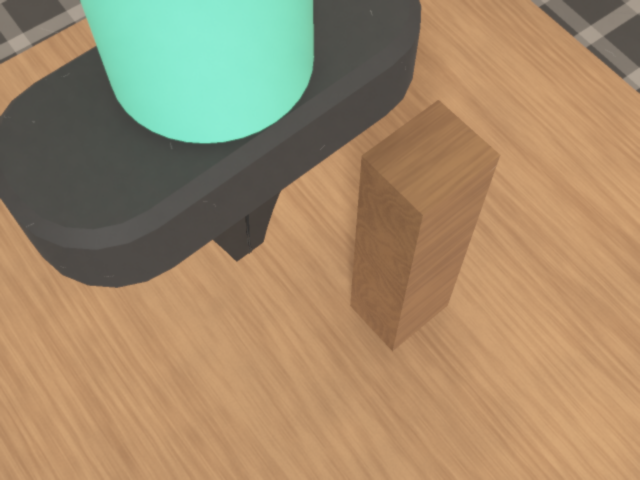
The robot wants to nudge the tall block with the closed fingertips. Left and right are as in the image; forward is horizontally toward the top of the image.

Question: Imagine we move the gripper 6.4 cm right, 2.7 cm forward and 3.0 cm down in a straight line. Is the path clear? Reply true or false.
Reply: false
